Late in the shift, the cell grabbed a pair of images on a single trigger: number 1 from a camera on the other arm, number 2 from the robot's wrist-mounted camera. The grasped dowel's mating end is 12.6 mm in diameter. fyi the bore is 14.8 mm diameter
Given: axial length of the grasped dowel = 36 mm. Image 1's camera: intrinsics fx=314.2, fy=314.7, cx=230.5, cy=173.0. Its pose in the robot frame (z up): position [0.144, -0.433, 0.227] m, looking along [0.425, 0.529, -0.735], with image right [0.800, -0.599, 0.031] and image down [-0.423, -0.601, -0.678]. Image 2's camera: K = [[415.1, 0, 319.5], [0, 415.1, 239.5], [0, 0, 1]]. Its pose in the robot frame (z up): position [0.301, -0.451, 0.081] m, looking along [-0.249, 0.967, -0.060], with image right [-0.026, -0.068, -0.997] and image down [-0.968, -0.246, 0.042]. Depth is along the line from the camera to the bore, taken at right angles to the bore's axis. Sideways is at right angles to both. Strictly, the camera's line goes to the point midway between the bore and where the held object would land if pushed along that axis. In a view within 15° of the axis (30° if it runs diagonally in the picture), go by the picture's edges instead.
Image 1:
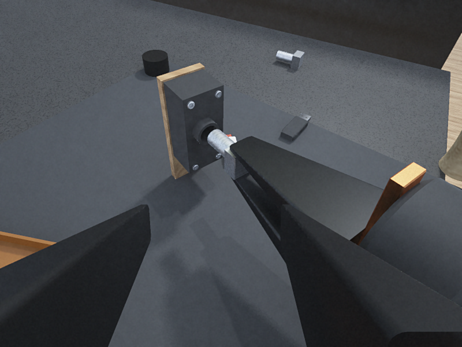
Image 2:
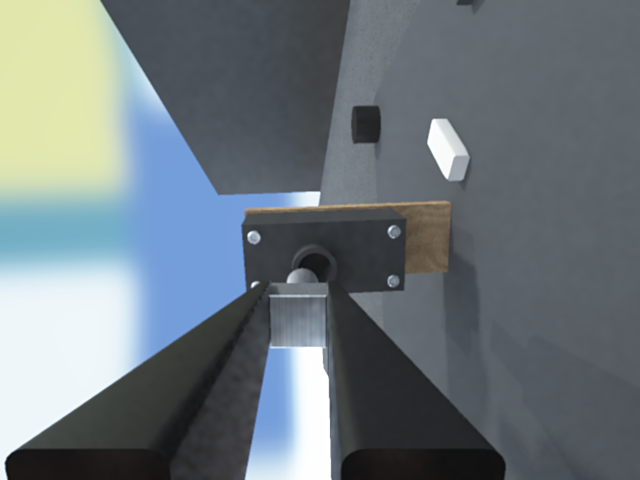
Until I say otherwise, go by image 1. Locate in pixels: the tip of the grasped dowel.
(214, 137)
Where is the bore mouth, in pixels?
(208, 134)
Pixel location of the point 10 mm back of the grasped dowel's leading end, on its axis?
(222, 144)
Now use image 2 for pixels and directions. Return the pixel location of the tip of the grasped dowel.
(302, 283)
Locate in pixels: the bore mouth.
(315, 269)
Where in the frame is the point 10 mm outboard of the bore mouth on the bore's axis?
(316, 277)
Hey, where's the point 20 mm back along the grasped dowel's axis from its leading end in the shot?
(300, 302)
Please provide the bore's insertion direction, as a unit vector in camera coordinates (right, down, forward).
[-0.07, -0.25, 0.97]
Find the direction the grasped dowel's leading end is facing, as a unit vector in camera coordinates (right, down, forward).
[0.00, -0.25, 0.97]
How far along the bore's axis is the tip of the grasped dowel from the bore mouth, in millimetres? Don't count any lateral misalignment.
11 mm
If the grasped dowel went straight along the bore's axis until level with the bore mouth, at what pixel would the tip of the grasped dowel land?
(301, 274)
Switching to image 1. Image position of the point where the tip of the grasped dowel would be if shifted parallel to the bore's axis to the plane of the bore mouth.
(206, 129)
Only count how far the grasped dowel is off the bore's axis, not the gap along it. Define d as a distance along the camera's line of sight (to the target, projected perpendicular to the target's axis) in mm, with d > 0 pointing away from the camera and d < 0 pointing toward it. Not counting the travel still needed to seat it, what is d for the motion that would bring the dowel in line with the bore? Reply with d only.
6
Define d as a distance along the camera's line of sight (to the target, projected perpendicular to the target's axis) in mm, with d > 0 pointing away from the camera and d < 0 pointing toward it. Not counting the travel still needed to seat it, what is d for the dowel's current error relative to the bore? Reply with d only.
-6
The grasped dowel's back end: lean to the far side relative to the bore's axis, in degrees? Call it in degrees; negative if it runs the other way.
-3
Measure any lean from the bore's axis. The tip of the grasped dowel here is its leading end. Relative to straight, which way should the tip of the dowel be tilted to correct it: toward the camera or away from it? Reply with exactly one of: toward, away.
toward
